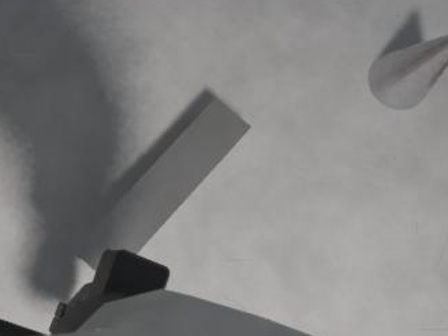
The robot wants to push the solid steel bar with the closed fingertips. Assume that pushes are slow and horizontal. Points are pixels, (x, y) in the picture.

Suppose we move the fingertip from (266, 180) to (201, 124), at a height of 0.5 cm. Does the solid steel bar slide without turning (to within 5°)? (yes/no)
no
